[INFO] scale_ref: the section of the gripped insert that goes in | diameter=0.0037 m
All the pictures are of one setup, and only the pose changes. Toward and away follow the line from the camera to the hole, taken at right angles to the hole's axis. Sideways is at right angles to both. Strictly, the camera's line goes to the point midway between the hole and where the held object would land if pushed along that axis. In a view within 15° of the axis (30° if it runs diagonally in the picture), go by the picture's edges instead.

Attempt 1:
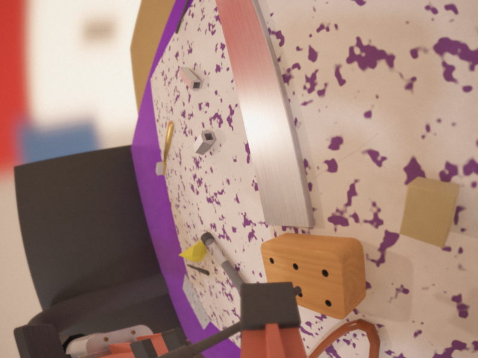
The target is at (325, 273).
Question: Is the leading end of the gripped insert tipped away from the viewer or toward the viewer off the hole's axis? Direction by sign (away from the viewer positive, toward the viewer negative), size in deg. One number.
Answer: 0.3

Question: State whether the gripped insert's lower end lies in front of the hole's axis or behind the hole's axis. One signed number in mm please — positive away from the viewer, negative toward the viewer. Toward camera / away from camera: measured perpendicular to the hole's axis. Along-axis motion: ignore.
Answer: 1
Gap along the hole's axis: 17 mm

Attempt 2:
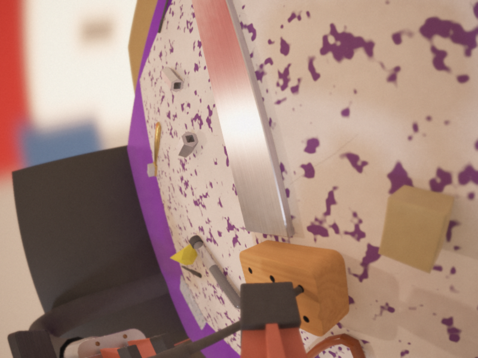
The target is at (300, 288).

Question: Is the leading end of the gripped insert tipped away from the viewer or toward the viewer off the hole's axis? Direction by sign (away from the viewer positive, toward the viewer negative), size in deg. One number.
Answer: 0.0

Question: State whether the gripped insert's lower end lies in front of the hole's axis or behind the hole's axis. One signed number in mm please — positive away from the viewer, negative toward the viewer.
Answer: 0
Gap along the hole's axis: 1 mm

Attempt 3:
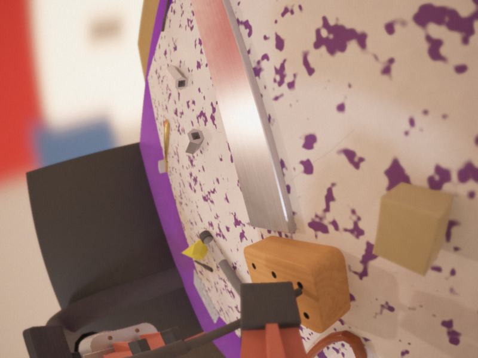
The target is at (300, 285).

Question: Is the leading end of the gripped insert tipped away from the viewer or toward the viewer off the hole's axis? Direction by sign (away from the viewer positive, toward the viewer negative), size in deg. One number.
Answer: 5.3
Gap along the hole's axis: 1 mm

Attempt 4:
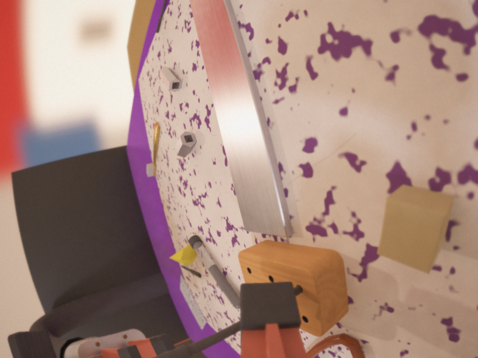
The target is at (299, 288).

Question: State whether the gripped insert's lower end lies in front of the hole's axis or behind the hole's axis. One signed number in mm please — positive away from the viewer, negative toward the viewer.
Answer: 0
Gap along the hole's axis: 0 mm

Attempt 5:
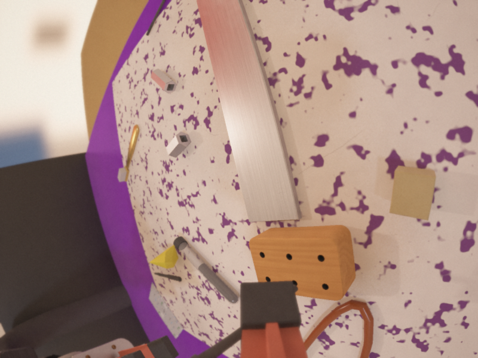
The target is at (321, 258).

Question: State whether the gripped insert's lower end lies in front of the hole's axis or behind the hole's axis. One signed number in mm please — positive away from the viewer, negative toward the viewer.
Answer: 3
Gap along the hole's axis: 25 mm

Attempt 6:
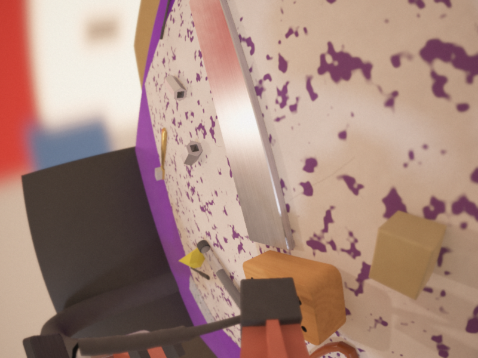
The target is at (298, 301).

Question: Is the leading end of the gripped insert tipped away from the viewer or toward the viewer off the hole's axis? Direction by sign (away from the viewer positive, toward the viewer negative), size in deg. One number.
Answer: 18.4

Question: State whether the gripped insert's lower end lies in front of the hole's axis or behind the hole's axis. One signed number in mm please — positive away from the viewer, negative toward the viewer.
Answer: -3
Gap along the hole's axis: 2 mm

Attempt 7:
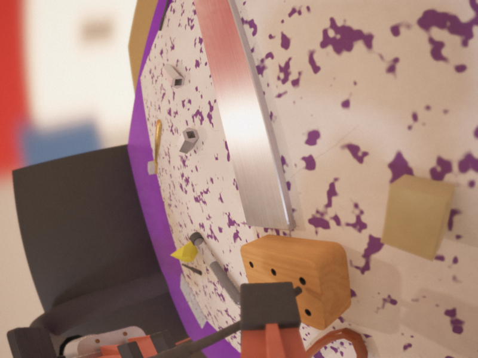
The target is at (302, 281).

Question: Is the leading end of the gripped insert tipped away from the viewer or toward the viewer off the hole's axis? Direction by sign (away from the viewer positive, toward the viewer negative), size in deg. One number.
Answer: 0.0

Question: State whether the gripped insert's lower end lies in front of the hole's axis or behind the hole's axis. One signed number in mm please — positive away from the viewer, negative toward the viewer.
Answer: 2
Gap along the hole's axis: 2 mm

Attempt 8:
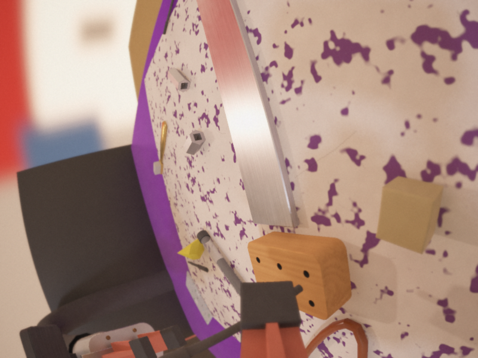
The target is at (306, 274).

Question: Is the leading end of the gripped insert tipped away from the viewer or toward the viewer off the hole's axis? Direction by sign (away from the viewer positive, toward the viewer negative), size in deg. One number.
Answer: -4.9

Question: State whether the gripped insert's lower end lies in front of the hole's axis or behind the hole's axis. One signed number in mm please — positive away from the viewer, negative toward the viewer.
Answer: -5
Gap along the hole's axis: 10 mm
